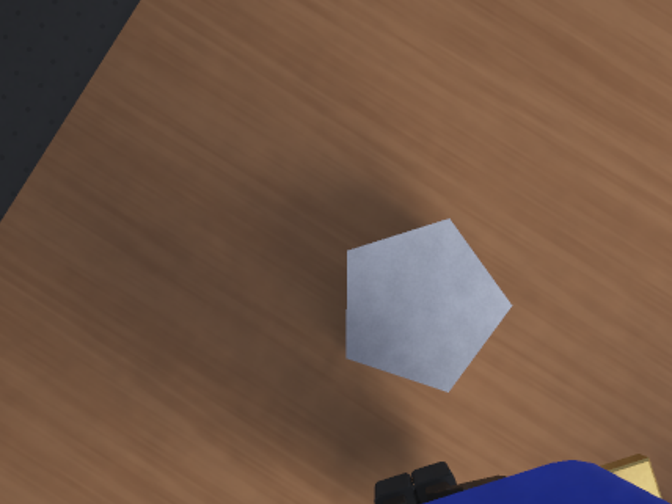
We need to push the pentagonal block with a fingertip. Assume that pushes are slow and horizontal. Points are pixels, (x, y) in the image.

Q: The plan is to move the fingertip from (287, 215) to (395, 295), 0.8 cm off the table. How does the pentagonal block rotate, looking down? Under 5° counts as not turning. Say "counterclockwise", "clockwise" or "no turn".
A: no turn
